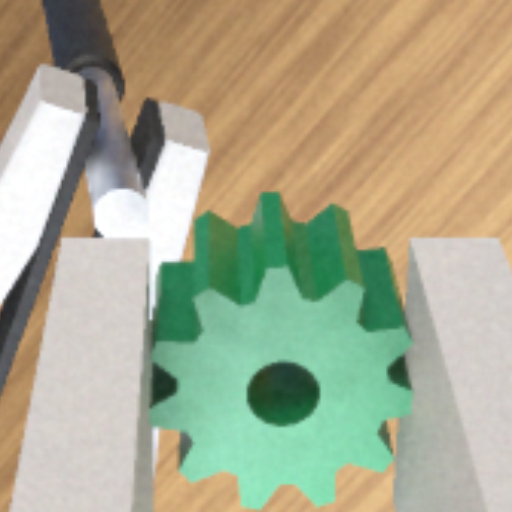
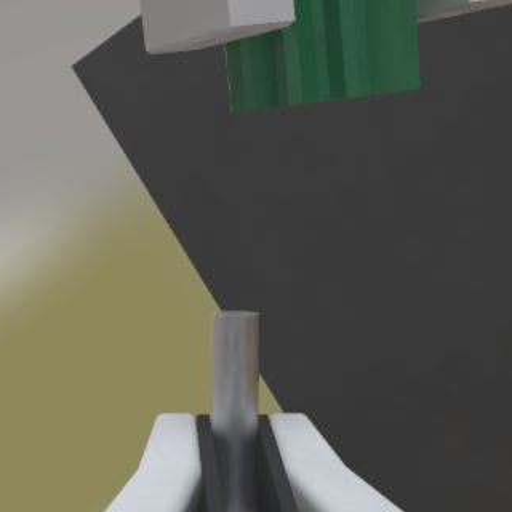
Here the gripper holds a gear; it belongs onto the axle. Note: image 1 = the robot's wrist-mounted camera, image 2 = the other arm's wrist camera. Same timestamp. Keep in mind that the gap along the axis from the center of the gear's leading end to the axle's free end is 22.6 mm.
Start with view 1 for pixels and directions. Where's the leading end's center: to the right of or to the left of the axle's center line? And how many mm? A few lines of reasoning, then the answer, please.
Leading end at [275, 308], axle at [122, 215]
Gap along the axis ≈ 22.6 mm
Pushed straight on, it lands at [234, 208]
Its miss has a component of 108.8 px right
Scale that way ≈ 10.87 px/mm
Offset = 108.8 / 10.87 = 10.0 mm
So: 10.0 mm right

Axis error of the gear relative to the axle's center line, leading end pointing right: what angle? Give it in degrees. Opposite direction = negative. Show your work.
Leading end at [275, 308]
10 mm back along its center line: [280, 365]
If it were straight, that would be at [297, 363]
The difference has a component of 17.0 px left
At about 13.35 px/mm, that's 17.0 / 13.35 = 1.3 mm
Its rear end leans asin(1.3 / 10) = 7° that way, so its leading end points right
So: 7
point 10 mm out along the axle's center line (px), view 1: [132, 257]
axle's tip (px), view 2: [235, 313]
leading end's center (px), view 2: [324, 100]
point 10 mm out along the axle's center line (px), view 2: [236, 220]
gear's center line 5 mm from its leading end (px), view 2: [320, 51]
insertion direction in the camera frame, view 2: [0.01, 0.98, 0.18]
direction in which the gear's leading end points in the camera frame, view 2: [0.12, 0.96, 0.24]
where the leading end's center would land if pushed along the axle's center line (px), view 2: [320, 309]
